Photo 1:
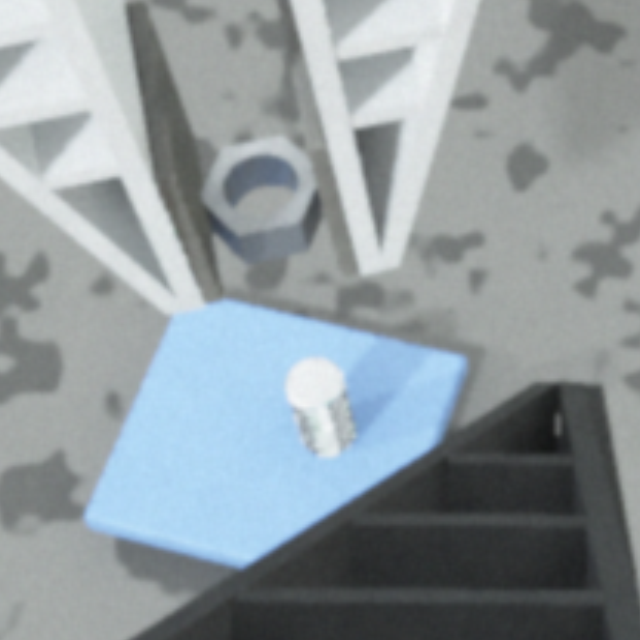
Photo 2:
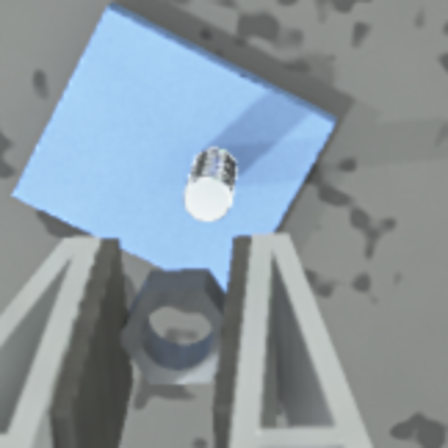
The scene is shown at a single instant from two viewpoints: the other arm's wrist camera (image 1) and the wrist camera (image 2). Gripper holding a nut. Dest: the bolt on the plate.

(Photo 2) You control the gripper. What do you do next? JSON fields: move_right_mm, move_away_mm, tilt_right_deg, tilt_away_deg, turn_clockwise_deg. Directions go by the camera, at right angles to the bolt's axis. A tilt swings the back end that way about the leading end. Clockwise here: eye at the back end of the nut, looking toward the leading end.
{"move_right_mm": -0.3, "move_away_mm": 0.2, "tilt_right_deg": 0, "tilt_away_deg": 0, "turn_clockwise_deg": 0}
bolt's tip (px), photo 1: [313, 381]
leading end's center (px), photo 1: [269, 216]
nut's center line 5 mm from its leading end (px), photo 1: [260, 185]
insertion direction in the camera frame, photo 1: [0.02, 0.51, 0.86]
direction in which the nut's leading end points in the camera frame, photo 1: [0.02, 0.51, 0.86]
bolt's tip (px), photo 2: [207, 200]
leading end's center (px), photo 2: [183, 313]
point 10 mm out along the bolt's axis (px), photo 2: [199, 232]
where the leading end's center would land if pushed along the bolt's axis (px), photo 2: [210, 199]
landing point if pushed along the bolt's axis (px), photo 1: [317, 380]
